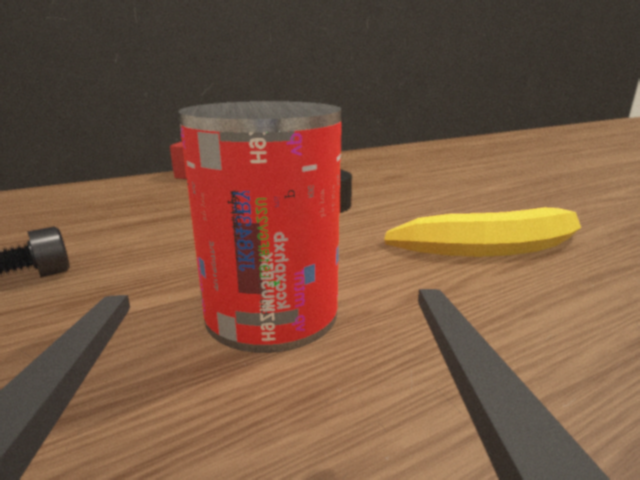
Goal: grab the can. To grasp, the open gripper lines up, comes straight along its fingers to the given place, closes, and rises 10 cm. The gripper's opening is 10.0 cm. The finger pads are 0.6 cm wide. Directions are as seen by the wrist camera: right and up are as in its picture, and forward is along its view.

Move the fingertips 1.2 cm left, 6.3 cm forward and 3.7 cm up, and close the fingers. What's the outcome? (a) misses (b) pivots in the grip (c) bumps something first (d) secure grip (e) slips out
d

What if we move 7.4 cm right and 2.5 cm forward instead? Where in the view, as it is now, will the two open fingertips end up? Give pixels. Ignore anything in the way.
(342, 292) and (586, 287)

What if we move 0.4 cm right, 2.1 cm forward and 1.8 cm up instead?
(162, 248) and (416, 244)

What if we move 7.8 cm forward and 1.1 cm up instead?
(195, 258) and (384, 255)

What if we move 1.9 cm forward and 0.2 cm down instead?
(150, 298) and (407, 292)

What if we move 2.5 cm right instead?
(201, 300) and (488, 294)

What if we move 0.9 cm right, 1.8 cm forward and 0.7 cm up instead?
(171, 277) and (429, 272)
